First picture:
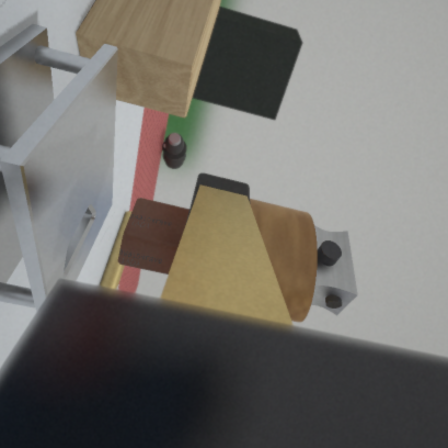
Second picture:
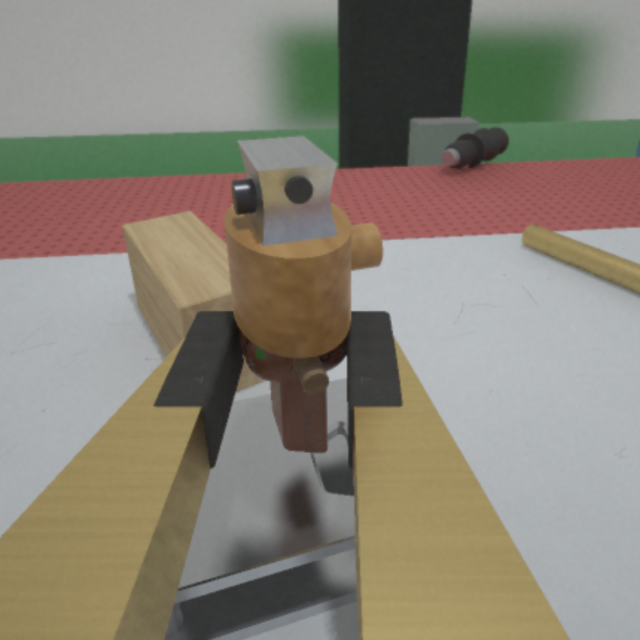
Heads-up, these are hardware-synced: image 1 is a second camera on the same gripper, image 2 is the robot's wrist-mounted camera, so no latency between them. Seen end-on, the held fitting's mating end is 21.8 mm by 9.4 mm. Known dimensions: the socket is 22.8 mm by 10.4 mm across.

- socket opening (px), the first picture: (80,235)
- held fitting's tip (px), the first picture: (129,224)
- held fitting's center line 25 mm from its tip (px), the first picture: (213,242)
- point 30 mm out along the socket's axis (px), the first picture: (177,256)
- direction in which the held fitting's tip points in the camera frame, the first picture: [-0.96, -0.24, -0.11]
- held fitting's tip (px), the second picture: (296,424)
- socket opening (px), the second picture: (337,459)
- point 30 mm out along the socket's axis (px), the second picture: (337,365)
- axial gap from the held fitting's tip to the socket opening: 0.0143 m
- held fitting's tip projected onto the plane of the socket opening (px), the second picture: (298,467)
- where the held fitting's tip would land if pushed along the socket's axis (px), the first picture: (80,212)
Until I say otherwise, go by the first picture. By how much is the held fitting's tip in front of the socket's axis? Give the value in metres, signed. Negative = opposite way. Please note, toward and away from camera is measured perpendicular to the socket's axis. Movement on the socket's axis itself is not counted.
0.0078
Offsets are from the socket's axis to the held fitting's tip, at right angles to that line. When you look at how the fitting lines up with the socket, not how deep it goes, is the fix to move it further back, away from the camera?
Yes
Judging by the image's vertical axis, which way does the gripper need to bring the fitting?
Down
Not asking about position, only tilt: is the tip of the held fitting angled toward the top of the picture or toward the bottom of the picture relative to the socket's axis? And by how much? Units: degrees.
0°
